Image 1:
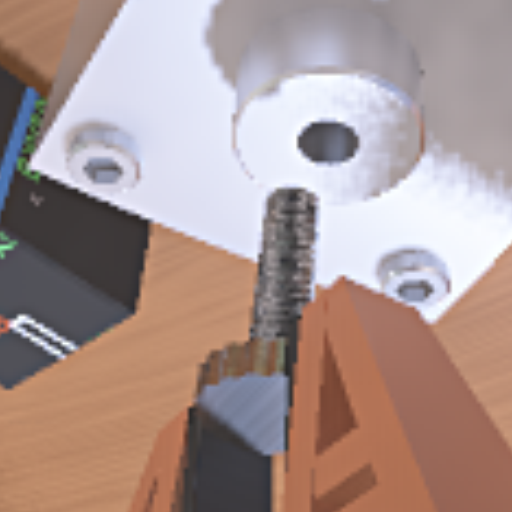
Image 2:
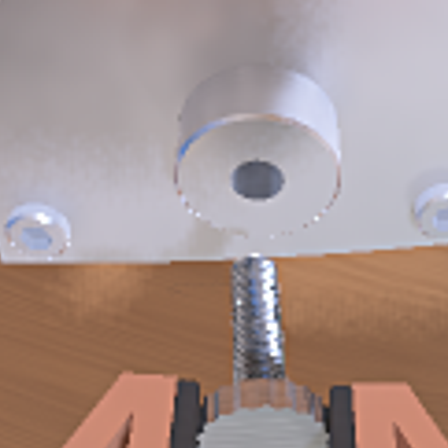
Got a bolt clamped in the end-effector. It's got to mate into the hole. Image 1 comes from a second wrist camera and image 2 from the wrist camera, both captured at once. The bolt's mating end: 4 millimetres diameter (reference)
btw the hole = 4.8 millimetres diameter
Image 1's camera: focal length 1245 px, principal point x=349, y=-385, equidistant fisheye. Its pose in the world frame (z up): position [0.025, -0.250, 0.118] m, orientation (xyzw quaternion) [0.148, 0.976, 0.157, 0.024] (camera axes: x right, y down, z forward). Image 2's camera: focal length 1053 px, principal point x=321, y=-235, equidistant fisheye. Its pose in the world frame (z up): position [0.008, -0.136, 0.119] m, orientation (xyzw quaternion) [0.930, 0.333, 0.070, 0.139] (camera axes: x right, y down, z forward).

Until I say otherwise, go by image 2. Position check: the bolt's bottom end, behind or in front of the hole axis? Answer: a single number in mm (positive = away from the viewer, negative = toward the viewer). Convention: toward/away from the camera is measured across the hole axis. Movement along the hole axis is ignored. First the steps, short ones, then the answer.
Image 2: leading end at x=254, y=269, hole at x=257, y=180
Image 1: leading end at x=293, y=203, hole at x=328, y=143
Let g be the gap along the axis, d the offset away from image 2's camera, and s the offset to the right in image 2
s ≈ -0.1 mm
In image 2 it looks 7.8 mm out along the axis: 0.65 g + 0.76 d = 7.8
In image 1 it looks 4.5 mm out along the axis: 0.68 g - 0.42 d + 0.61 s = 4.5
Solving: g = 8.5 mm, d = 3.0 mm
So: 3.0
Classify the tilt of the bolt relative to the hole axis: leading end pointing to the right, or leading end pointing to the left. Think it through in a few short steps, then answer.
Leading end at x=254, y=269
10 mm back along its center line: x=258, y=357
If it were straight, that would be at x=252, y=356
The difference has a component of 6.1 px to the right
At about 12.99 px/mm, that's 6.1 / 12.99 = 0.5 mm
Its rear end leans asin(0.5 / 10) = 3° that way, so its leading end points to the left
So: left
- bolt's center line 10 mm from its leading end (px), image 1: x=282, y=310
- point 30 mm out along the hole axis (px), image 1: x=322, y=465
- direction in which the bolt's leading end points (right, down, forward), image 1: [0.03, -0.34, 0.94]
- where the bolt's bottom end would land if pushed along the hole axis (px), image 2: x=255, y=204
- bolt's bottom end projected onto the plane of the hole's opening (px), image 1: x=297, y=125
